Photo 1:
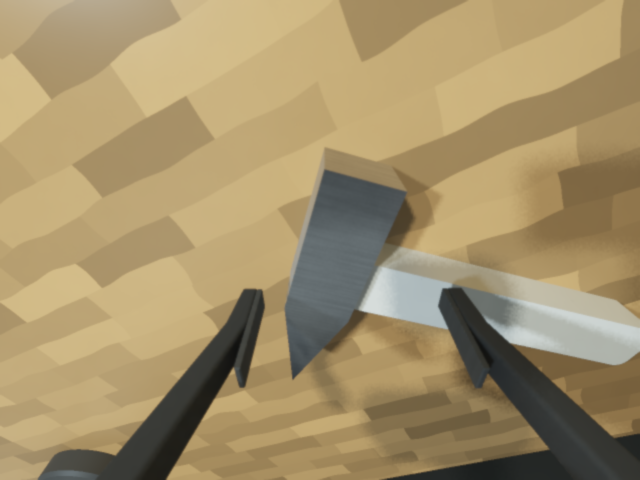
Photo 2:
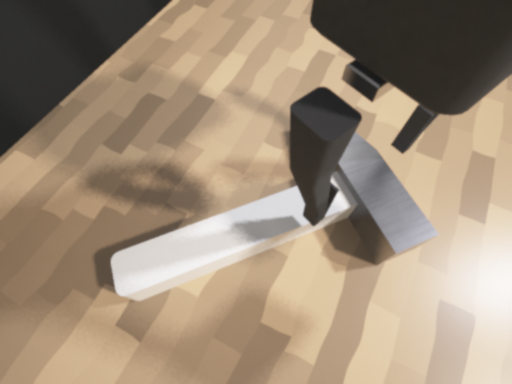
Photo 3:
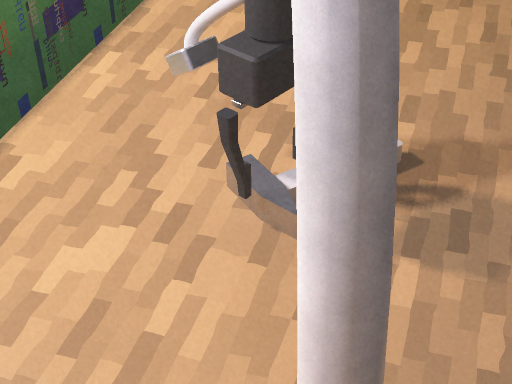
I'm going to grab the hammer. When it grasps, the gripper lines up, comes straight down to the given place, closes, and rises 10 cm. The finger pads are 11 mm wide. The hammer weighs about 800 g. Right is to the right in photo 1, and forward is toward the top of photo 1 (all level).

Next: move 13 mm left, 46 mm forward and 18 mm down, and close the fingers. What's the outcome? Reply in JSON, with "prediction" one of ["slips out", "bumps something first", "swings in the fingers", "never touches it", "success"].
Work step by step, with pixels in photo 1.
Open fingertips: (230, 184) and (417, 181)
Their height above the table: 16 mm
Way in: clear.
The fingers overlap it by 15 mm from their tips.
Width at the pads: 32 mm
Once gripped, the pads press on it head-on.
Weight: about 800 g
Center of mass: (343, 266), 45 mm horizontally from the middle of where it's gripped
That's more twist than the pads can resist.
Answer: {"prediction": "swings in the fingers"}

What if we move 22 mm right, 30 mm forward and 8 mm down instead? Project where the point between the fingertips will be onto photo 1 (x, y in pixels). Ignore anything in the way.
(407, 228)

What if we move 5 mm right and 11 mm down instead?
(360, 280)

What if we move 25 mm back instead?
(348, 336)
